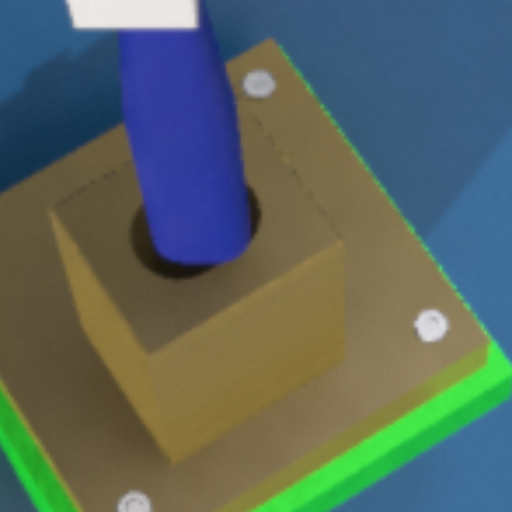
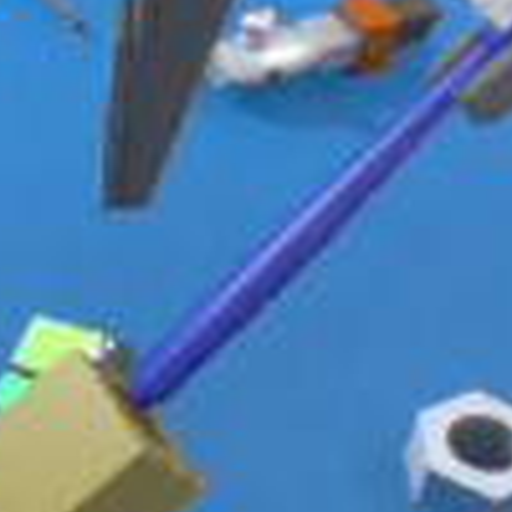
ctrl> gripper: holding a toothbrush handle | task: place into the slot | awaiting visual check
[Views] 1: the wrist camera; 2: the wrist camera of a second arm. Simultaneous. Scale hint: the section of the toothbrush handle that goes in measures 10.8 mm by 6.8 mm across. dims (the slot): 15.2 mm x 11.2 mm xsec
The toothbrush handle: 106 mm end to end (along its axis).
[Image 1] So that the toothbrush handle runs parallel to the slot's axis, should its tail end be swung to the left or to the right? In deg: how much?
right, 0.7 deg
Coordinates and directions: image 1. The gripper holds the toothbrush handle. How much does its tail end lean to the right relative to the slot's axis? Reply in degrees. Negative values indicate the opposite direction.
-0.7
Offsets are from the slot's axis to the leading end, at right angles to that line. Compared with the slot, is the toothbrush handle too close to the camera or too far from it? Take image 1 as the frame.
Too close
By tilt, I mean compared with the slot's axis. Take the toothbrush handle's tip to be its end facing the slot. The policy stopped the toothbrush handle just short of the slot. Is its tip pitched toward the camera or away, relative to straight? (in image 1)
Its tip is pitched away from the camera.
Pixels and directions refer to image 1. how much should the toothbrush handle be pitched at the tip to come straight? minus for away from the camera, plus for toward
+4.1°
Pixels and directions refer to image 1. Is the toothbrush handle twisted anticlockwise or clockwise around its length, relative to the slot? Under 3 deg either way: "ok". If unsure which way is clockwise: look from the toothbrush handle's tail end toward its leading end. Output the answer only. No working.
clockwise
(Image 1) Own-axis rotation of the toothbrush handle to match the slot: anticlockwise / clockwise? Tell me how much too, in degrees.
anticlockwise, 33.6 deg
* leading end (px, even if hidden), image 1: (204,244)
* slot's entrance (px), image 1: (195,223)
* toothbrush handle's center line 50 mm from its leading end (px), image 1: (171,65)
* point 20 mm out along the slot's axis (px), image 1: (184,147)
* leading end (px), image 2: (135,399)
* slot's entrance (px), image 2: (140,415)
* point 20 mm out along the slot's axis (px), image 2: (228,339)
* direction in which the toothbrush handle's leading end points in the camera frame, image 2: [-0.67, 0.69, 0.27]
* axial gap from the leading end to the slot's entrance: 1.7 mm
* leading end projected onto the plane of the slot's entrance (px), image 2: (128,405)
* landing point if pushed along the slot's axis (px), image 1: (204,250)
